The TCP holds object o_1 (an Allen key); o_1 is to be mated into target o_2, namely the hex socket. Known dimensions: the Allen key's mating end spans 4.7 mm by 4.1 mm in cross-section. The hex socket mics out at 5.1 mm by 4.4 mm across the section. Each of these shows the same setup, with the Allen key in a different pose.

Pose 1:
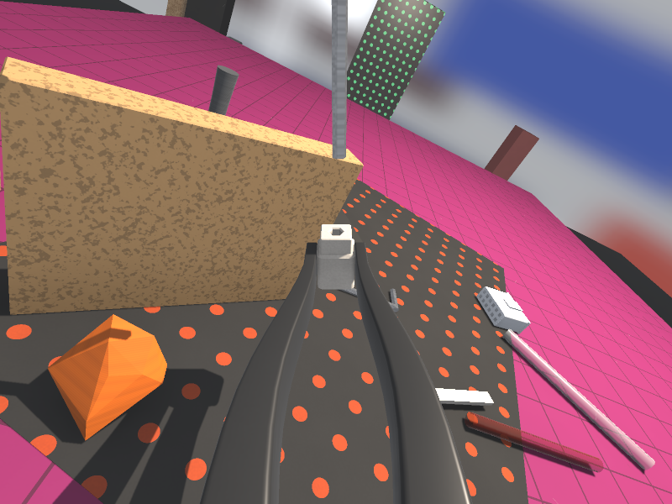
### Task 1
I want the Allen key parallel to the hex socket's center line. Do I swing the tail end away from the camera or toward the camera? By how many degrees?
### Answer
Toward, 10 degrees
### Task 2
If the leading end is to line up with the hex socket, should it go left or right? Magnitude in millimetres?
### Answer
Left, 1.0 mm
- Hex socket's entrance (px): (336, 231)
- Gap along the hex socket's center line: 29.1 mm

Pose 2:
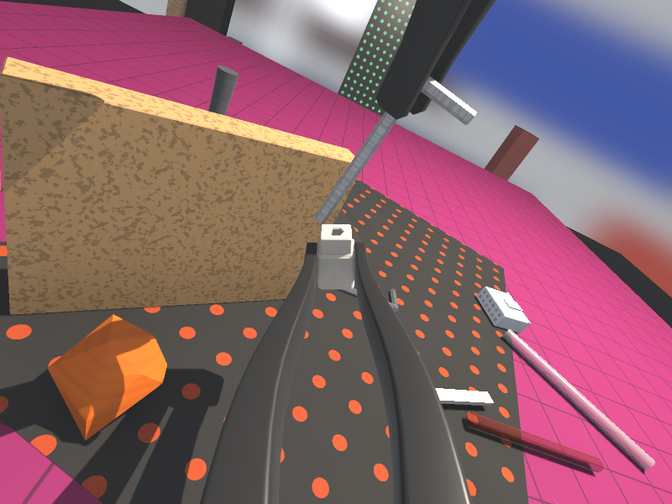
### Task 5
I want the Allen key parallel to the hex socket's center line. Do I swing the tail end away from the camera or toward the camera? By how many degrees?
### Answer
Away, 1 degree
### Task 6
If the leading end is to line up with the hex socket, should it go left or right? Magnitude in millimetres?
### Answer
Right, 6.4 mm
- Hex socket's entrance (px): (336, 231)
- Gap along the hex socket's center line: 2.6 mm

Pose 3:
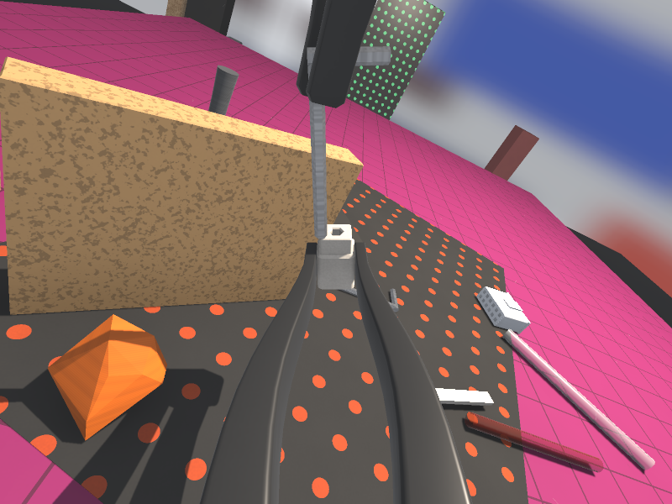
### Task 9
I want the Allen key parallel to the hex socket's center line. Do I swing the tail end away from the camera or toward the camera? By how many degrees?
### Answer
Toward, 1 degree
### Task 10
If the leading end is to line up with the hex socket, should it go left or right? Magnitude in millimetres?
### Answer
Right, 5.7 mm
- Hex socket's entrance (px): (336, 231)
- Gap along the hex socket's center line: 0.2 mm

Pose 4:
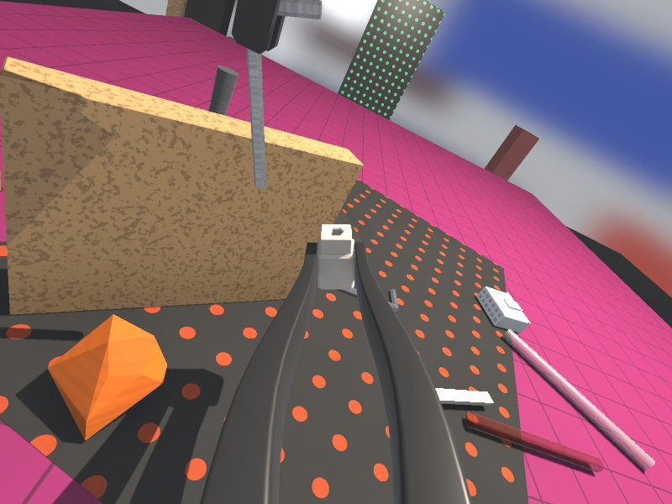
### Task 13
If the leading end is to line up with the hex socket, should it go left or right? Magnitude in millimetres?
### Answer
Right, 27.6 mm
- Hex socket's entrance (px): (336, 231)
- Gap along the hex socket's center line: 12.1 mm

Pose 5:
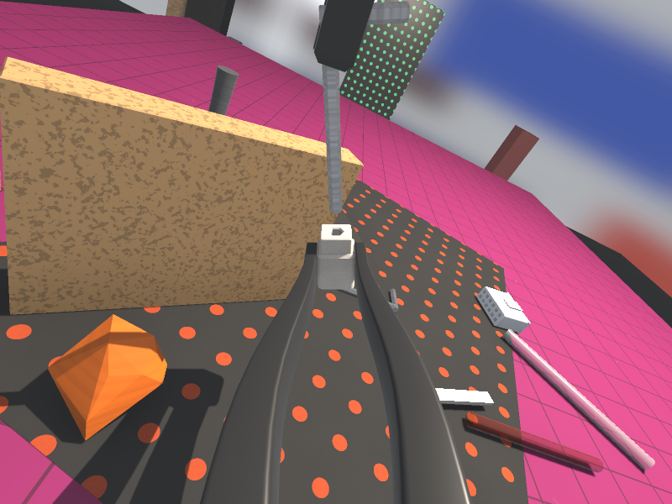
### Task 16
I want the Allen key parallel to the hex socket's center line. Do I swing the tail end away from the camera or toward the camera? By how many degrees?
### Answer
Away, 3 degrees
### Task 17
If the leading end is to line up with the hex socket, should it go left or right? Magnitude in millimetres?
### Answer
0.0 mm
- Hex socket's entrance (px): (336, 231)
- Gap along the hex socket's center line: 9.8 mm

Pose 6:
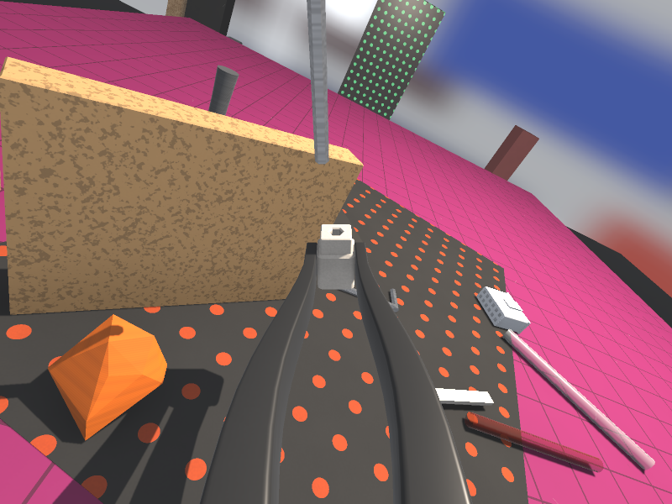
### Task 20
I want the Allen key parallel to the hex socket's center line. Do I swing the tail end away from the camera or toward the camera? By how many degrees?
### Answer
Away, 5 degrees
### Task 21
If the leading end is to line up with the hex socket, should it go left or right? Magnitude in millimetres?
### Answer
Right, 4.6 mm
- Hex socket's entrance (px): (336, 231)
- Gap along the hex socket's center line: 27.8 mm

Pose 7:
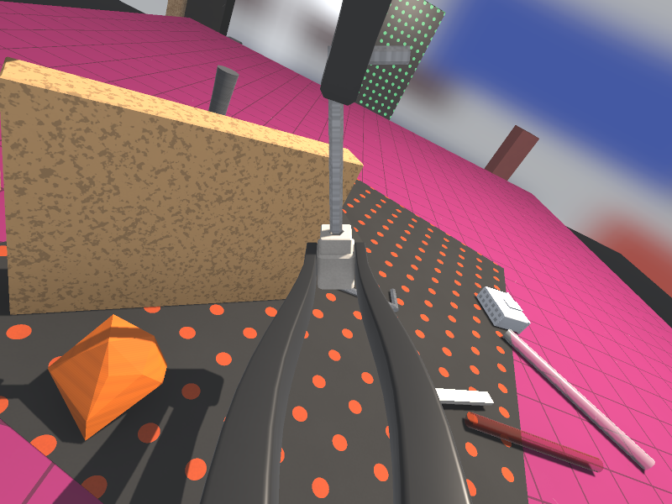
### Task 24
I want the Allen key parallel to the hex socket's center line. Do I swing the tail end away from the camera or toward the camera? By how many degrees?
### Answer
0 degrees
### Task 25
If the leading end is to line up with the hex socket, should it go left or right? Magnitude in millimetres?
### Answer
0.0 mm
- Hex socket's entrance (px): (336, 231)
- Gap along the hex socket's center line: 0.2 mm

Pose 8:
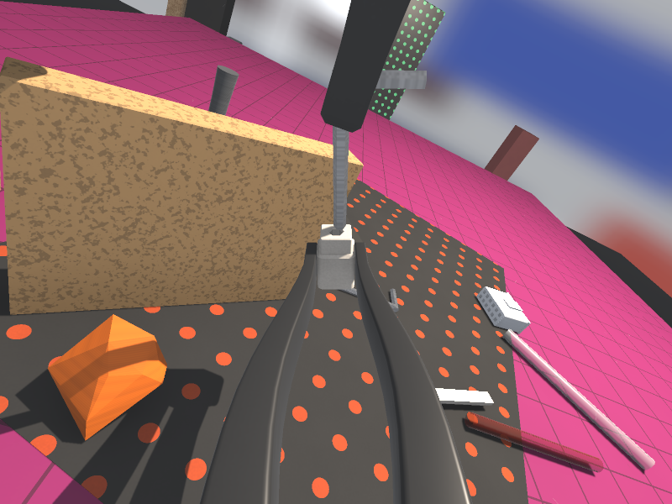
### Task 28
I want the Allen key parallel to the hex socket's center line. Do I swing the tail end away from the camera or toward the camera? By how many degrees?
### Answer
Away, 20 degrees
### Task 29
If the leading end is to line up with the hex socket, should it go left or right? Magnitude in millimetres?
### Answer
Left, 1.4 mm
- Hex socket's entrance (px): (336, 231)
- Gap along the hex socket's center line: 0.8 mm
